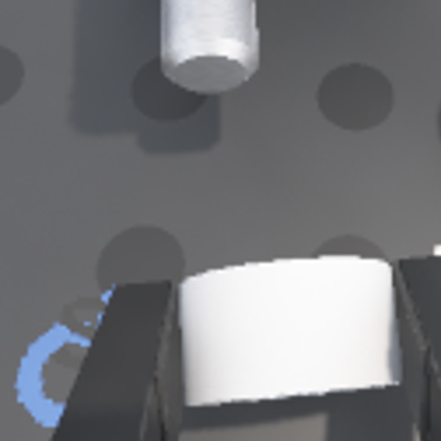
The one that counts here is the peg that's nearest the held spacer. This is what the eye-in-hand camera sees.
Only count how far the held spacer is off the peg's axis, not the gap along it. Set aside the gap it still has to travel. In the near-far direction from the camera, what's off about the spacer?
It's too far from the camera.
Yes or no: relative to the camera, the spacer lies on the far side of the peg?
Yes
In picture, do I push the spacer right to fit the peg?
No
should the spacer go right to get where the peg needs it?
no
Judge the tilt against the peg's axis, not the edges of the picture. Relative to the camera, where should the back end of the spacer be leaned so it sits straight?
Toward the camera
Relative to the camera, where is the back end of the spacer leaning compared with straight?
Away from the camera
